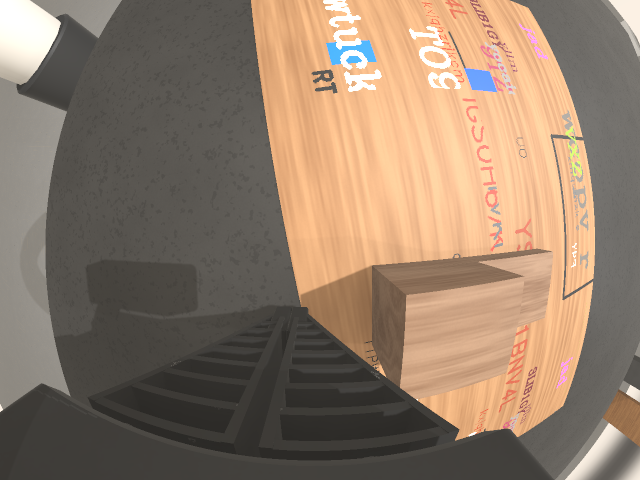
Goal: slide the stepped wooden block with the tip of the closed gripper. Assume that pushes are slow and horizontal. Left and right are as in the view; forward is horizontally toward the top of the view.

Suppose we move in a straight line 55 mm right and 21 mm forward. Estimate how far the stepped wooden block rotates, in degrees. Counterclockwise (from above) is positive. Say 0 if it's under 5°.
-8

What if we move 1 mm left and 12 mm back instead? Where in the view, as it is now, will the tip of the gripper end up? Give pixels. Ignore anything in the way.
(290, 346)

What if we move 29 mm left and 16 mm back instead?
(238, 351)
